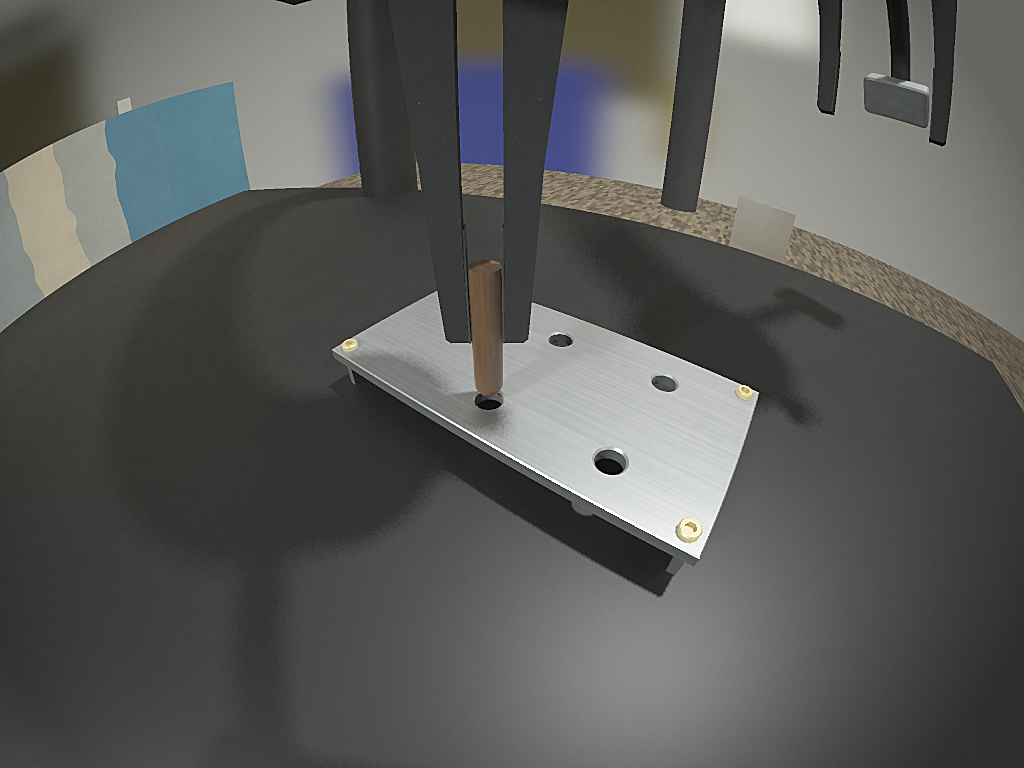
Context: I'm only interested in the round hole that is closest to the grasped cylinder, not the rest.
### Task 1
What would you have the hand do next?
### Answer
It's lined up and straight, so slide it straight in.
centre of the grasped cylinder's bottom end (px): (489, 392)
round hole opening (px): (489, 398)
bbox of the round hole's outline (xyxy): [474, 389, 503, 408]
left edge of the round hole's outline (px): (474, 399)
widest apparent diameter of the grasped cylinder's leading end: 13 px
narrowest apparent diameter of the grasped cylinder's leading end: 8 px
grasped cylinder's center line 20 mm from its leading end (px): (487, 337)
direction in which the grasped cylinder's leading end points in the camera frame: [0.00, 0.76, 0.64]
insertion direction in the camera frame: [0.00, 0.76, 0.65]
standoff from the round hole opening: 2.3 mm
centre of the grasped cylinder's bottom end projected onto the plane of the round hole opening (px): (489, 398)
